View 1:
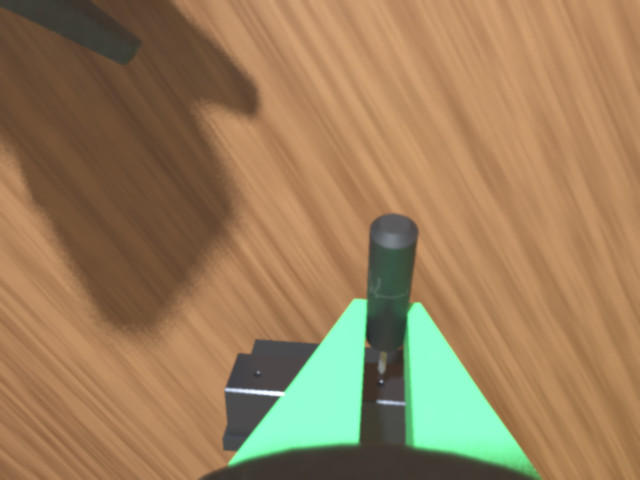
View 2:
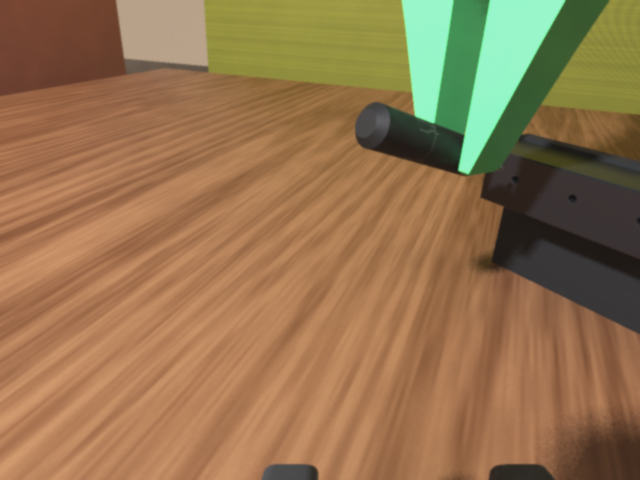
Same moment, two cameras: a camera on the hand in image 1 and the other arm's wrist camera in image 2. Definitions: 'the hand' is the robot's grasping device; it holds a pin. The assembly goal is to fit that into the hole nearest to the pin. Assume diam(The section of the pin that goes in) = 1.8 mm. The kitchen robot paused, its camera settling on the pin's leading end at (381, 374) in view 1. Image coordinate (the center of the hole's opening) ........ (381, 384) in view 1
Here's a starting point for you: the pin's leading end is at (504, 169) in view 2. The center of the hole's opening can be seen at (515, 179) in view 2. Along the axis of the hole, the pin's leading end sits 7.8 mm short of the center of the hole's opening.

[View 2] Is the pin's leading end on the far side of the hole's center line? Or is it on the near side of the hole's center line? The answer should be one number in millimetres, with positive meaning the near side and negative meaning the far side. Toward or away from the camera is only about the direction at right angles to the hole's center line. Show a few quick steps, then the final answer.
View 2: leading end at (504, 169), hole at (515, 179)
View 1: leading end at (381, 374), hole at (381, 384)
Let g be the gap along the axis, d the offset away from view 2's camera, and s the offset downward in view 2
s ≈ -4.0 mm
In view 2 it looks 2.1 mm out along the axis: 0.57 g + 0.82 d + 0.02 s = 2.1
In view 1 it looks -0.1 mm across the axis (right is positive): 0.84 d - 0.54 s = -0.1
Solving: g = 7.7 mm, d = -2.7 mm
=> 2.7
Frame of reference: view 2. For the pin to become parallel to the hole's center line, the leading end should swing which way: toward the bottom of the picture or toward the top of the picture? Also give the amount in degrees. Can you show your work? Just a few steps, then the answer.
Leading end at (504, 169)
50 mm back along its center line: (395, 133)
If it were straight, that would be at (379, 202)
The difference has a component of 60.3 px toward the top of the picture
At about 4.26 px/mm, that's 60.3 / 4.26 = 14.2 mm
Its rear end leans asin(14.2 / 50) = 16° that way, so its leading end points toward the bottom of the picture
=> Up, 16°
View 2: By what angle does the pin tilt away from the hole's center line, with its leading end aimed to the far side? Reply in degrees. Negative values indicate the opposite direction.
10
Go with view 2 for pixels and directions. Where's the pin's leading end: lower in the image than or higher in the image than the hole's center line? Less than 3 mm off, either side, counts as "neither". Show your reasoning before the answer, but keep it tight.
Leading end at (504, 169), hole at (515, 179)
Gap along the axis ≈ 7.8 mm
Pushed straight in, it lands at (519, 165)
Its miss has a component of 13.0 px toward the top of the picture
Scale that way ≈ 3.24 px/mm
Offset = 13.0 / 3.24 = 4.0 mm
=> Higher
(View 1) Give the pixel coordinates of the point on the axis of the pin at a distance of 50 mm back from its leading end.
(391, 256)
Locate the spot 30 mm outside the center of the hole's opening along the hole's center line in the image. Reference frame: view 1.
(387, 298)
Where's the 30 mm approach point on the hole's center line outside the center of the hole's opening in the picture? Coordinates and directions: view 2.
(451, 198)
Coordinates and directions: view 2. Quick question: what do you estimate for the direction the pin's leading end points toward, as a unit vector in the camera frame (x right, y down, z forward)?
[0.75, 0.07, 0.66]
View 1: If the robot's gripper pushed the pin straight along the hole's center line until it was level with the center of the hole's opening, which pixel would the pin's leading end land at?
(379, 395)
